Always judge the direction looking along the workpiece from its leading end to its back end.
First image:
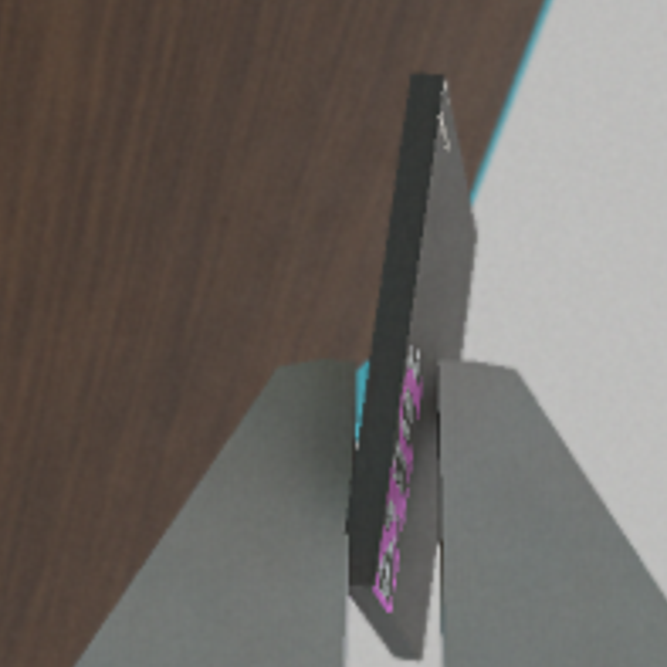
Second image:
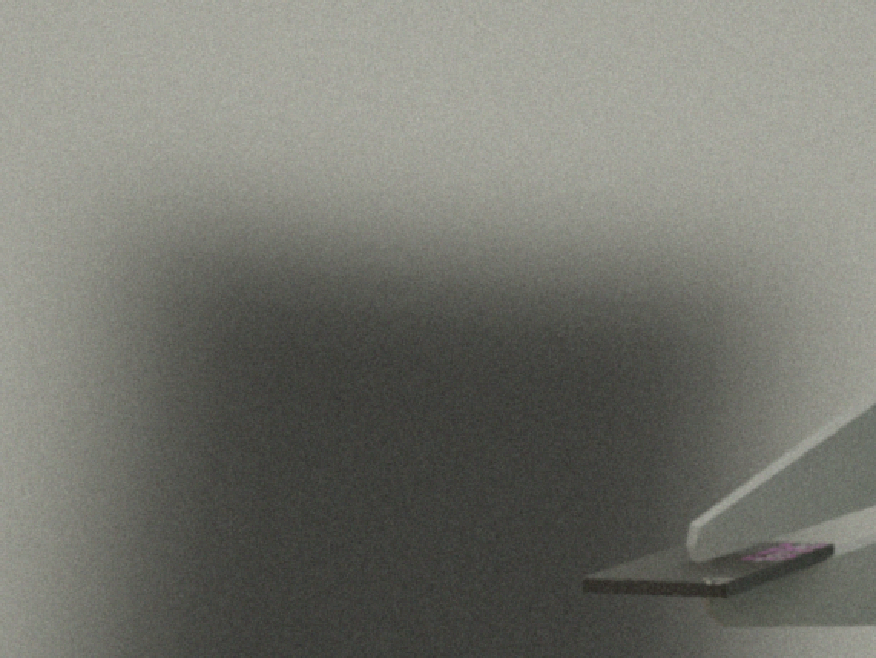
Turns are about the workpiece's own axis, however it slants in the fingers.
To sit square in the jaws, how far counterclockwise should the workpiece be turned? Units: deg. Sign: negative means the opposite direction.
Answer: 7

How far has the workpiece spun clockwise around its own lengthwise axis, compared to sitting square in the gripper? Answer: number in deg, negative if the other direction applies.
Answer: 7

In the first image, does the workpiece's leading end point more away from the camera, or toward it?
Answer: away
